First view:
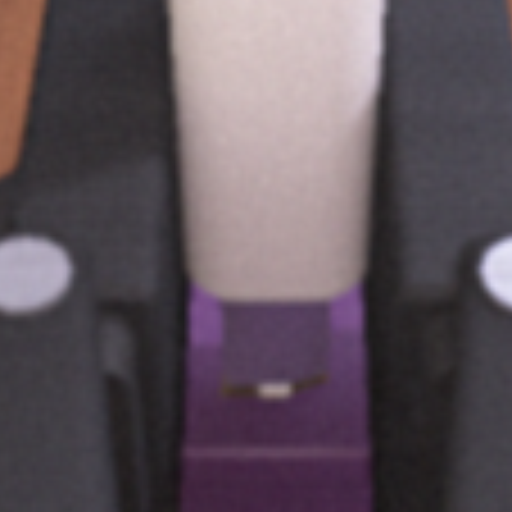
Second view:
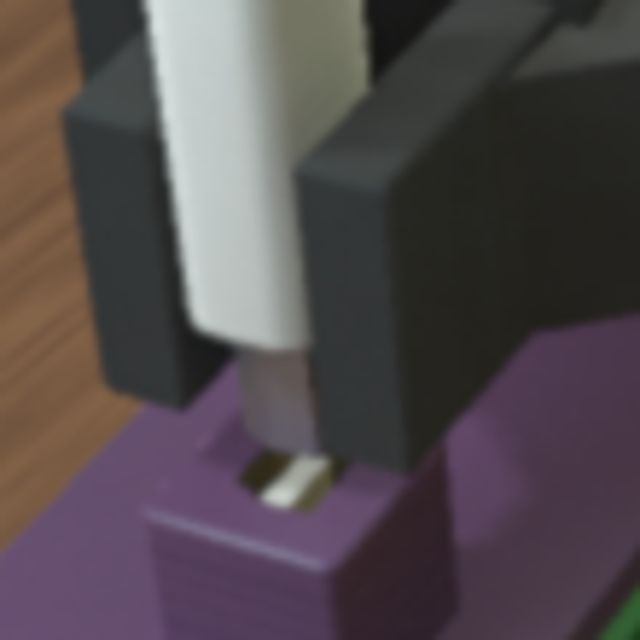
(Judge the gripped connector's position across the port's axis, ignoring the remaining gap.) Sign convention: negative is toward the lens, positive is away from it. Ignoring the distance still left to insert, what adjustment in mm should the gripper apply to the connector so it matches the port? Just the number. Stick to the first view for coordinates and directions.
2.2
